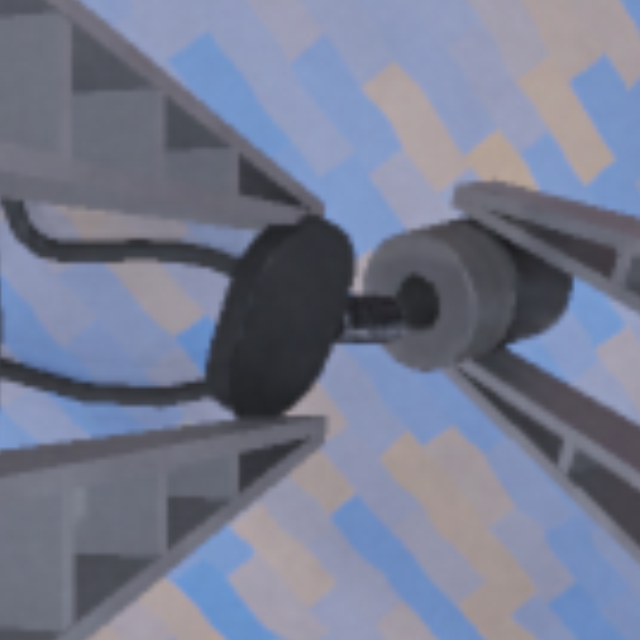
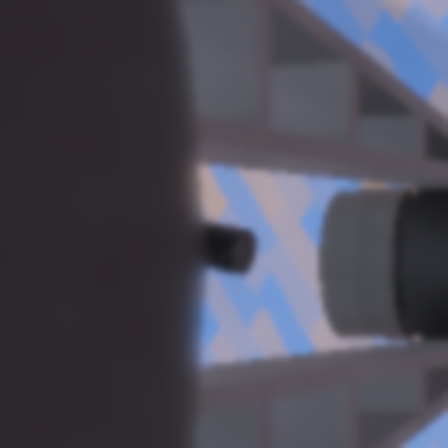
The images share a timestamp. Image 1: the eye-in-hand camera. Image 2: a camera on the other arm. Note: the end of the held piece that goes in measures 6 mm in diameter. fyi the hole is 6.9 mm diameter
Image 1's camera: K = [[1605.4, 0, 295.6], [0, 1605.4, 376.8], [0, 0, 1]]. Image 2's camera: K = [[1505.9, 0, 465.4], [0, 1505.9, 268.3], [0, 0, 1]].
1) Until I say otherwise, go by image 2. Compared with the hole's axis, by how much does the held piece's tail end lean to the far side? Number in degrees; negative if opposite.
2

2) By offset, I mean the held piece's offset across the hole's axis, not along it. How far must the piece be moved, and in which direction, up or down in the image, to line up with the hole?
1.4 mm down

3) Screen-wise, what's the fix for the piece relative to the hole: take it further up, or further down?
Take it further down on the screen.

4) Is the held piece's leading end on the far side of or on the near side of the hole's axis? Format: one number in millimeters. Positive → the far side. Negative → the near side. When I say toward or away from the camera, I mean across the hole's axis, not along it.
-3.5

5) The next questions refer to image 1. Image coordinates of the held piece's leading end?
(386, 319)

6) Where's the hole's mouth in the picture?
(415, 302)

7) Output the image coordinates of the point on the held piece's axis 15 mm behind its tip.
(307, 319)

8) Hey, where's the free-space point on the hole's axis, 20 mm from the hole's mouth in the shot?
(313, 333)

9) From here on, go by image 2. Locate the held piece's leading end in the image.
(247, 253)

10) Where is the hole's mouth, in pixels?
(340, 264)

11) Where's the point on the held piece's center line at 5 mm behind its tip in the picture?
(210, 245)

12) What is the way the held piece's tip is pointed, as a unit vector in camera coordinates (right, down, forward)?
[0.95, 0.19, -0.25]

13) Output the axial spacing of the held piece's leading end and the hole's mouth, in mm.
10.6

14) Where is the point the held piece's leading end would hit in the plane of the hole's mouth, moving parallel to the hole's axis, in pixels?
(331, 252)

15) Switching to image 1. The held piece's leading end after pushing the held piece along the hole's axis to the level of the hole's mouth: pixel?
(439, 303)

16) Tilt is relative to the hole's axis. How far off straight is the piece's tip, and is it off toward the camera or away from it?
5°, away from the camera

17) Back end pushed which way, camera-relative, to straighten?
Away from the camera.
